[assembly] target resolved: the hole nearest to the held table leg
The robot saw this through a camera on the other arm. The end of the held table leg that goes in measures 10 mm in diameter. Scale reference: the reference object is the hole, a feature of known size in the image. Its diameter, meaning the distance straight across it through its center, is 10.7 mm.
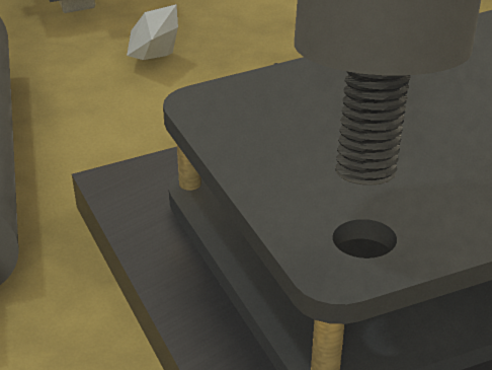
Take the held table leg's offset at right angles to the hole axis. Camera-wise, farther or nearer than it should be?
Farther
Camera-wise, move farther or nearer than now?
Nearer
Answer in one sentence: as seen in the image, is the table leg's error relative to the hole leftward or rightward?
Its error is leftward.
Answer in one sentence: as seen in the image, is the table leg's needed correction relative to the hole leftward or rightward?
Its needed correction is rightward.
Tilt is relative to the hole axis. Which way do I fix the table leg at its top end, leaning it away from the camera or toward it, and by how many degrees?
Toward the camera, 9.7°
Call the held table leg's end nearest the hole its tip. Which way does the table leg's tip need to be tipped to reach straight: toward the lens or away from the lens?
Away from the lens, by 9.7°.
